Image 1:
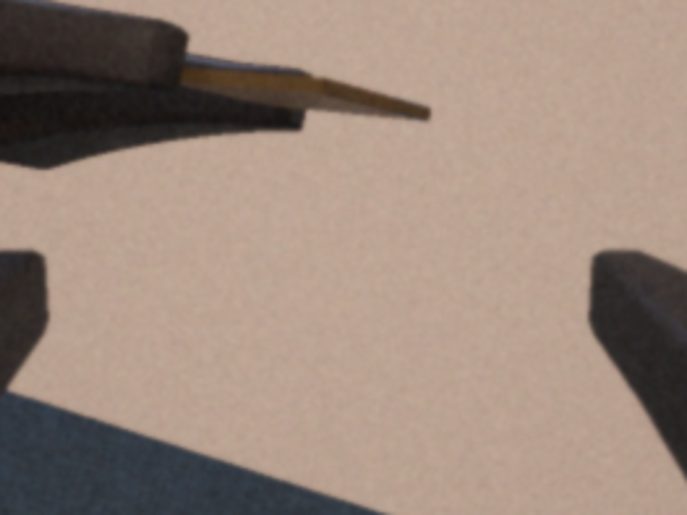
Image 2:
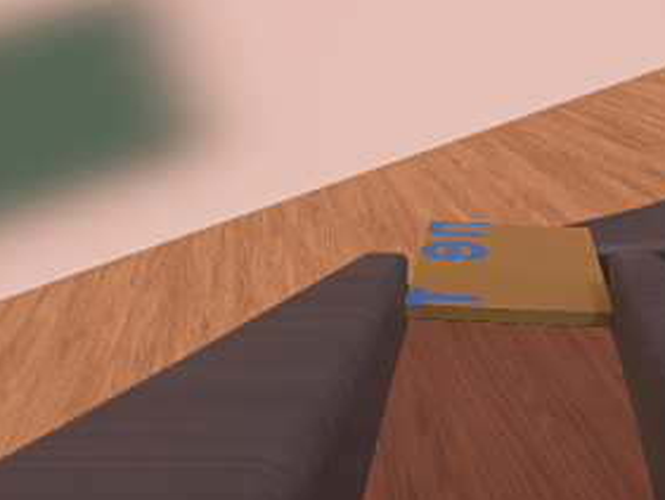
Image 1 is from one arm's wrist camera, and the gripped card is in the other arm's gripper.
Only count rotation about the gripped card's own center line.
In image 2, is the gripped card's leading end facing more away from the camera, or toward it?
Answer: Away

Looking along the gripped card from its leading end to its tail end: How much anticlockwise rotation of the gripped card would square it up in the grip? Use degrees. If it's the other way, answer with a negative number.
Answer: -3
